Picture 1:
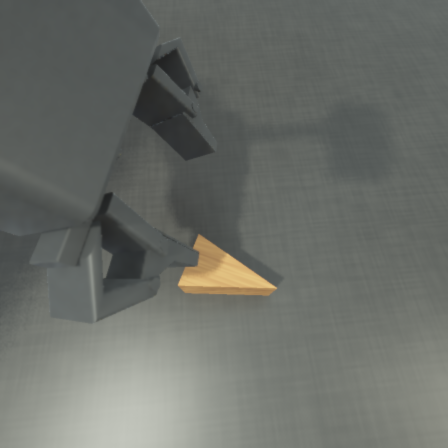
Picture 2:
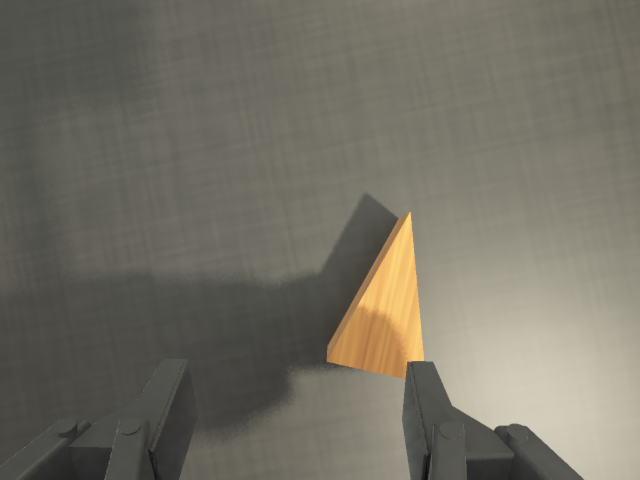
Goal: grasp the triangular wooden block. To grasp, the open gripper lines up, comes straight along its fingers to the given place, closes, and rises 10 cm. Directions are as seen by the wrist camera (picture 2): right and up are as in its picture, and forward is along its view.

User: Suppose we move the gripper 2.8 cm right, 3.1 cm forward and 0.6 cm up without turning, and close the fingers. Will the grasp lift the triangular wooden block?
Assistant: Yes

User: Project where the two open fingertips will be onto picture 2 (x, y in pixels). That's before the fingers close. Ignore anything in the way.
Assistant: [296, 346] and [470, 347]

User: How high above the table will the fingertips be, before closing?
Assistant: 3.0 cm

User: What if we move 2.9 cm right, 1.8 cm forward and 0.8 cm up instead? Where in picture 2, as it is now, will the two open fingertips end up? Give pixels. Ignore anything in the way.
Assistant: [298, 347] and [487, 348]

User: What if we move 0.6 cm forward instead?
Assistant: [198, 383] and [401, 385]

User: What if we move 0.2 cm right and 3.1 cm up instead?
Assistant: [200, 279] and [411, 280]

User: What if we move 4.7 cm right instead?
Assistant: [357, 388] and [569, 391]
